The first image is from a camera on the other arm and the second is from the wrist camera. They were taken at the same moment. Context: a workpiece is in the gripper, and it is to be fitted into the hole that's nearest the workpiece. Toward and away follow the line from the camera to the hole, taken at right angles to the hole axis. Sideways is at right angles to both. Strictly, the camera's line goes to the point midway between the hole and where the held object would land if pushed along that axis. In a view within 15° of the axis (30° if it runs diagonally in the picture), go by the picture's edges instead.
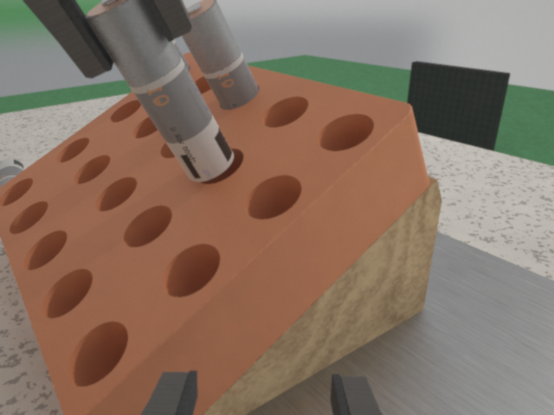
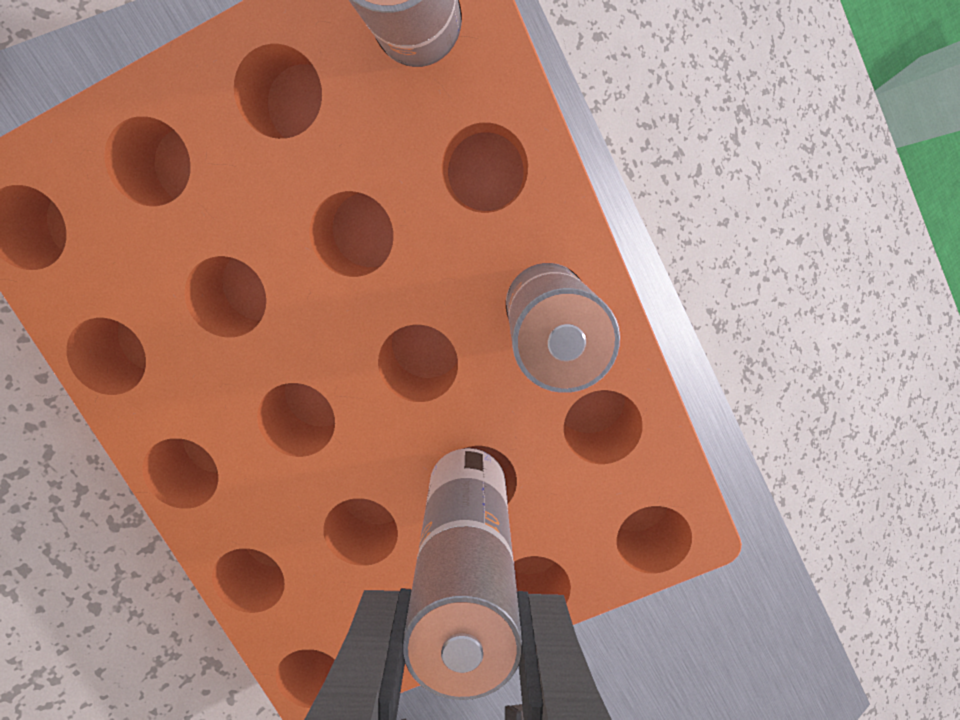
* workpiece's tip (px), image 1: x=211, y=165
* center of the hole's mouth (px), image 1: x=219, y=165
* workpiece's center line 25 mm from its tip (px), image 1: x=181, y=116
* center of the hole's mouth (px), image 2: x=478, y=481
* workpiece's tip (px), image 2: x=467, y=483
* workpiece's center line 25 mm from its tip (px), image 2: x=466, y=526
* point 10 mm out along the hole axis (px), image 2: x=477, y=497
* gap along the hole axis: 2 mm
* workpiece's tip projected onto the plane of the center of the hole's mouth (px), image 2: x=467, y=480
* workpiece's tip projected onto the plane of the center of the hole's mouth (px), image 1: x=213, y=168
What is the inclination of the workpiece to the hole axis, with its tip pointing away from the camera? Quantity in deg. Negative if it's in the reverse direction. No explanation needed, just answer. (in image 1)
-1
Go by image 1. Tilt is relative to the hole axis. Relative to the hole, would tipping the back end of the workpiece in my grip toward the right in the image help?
No
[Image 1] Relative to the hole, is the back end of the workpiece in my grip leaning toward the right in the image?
Yes
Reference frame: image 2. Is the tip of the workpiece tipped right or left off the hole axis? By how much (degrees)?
1 deg left
